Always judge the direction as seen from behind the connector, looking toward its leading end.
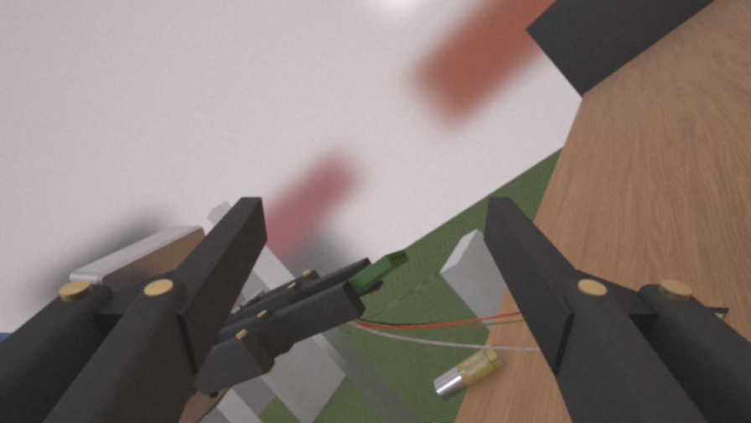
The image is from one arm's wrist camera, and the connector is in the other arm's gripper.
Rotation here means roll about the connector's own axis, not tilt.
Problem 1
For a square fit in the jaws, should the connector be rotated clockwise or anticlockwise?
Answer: Clockwise

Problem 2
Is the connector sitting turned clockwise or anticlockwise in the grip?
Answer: Anticlockwise
